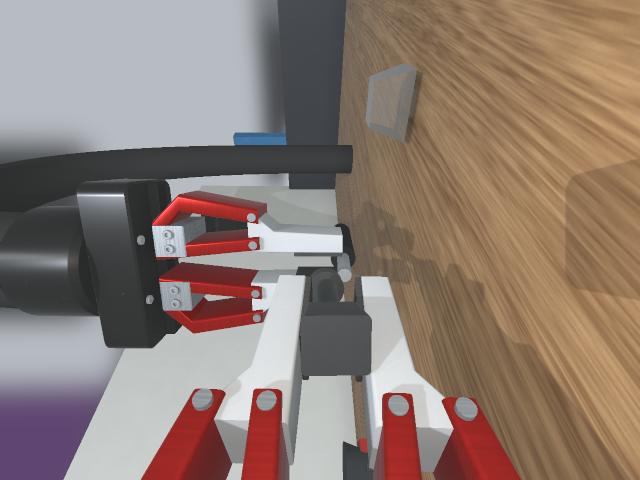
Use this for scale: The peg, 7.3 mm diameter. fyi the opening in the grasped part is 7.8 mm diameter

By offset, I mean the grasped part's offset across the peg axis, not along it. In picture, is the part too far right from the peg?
No

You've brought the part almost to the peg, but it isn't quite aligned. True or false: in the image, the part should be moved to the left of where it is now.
False

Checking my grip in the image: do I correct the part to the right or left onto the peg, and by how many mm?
Right, 9.6 mm

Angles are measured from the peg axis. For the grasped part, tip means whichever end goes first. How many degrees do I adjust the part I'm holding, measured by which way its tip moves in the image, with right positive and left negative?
4°

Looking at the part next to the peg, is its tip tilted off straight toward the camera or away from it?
Its tip is tilted off away from the camera.
